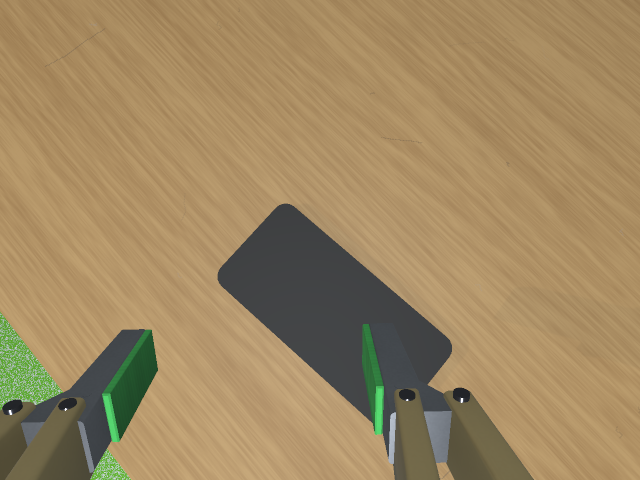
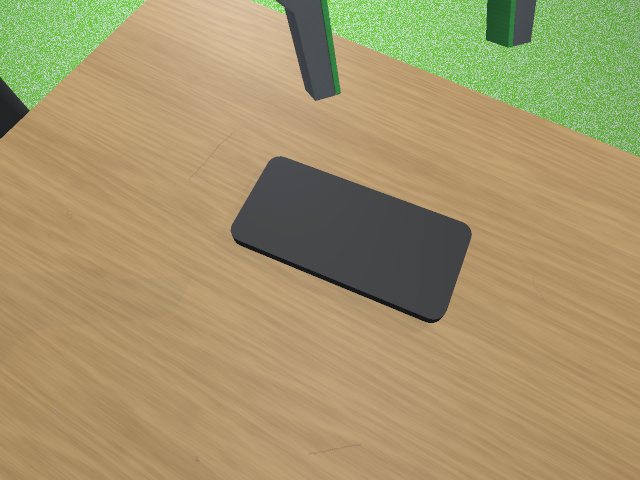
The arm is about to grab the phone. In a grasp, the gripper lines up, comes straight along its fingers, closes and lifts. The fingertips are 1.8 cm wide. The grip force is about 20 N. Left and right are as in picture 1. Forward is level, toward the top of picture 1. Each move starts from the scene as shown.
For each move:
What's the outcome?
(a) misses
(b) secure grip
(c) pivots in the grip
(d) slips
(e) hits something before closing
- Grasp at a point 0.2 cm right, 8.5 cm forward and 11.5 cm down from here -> d
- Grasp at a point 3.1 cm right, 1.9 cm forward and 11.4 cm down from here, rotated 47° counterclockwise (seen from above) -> b
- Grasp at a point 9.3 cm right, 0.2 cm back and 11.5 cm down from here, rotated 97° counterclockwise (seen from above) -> d
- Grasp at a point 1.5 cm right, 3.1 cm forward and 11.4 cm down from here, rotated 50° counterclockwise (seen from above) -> b
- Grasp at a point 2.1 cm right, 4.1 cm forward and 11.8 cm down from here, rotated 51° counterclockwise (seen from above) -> e
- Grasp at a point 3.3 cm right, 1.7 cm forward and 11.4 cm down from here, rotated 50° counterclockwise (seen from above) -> b
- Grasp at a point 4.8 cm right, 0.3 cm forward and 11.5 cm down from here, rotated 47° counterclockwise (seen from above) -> b
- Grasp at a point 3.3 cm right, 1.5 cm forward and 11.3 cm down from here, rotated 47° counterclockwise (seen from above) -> b
